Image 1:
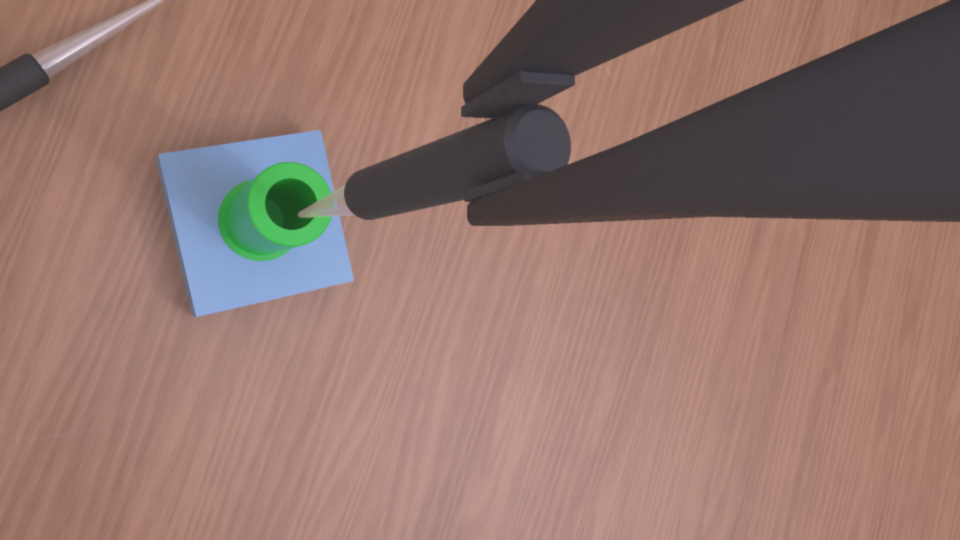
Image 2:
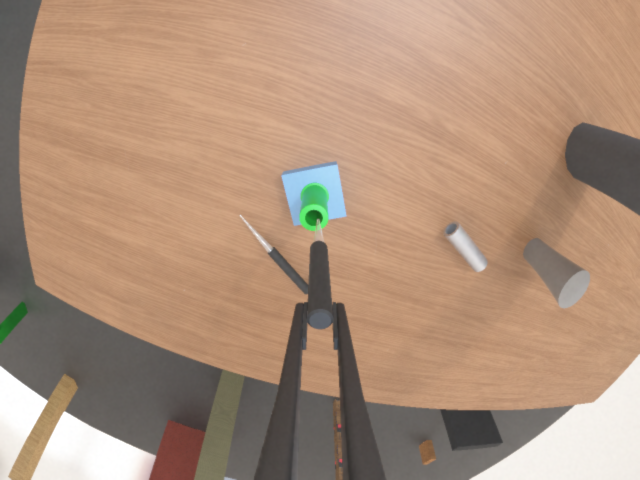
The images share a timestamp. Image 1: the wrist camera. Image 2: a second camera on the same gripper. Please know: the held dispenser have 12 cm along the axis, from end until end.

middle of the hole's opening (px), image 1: (291, 204)
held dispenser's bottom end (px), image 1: (301, 214)
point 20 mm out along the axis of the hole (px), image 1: (307, 196)
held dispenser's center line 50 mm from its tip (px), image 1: (365, 195)
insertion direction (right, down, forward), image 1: [-0.40, 0.03, 0.91]
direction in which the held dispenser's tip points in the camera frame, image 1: [-0.46, 0.02, 0.89]
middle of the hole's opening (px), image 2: (313, 218)
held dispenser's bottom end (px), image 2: (318, 219)
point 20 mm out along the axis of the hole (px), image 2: (313, 228)
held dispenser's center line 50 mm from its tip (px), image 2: (318, 247)
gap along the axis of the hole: 6.6 mm
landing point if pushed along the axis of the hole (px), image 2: (318, 216)
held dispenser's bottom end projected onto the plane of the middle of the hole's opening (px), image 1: (296, 216)
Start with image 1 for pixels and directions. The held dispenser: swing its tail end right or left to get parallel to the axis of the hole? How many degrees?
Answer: left, 3.8°
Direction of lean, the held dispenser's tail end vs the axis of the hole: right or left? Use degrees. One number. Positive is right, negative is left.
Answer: 3.8
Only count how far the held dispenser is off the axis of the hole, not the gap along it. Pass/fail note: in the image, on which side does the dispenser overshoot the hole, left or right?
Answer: Right
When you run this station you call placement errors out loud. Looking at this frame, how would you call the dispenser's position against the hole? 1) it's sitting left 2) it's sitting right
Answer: 2
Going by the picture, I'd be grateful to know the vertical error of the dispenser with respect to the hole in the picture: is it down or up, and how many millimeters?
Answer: Down, 3.4 mm
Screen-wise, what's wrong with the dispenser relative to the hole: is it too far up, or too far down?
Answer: It's too far down on the screen.
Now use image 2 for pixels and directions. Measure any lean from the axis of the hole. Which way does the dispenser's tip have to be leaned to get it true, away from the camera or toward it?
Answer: Toward
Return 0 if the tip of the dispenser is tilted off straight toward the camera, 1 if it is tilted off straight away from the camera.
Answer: 1
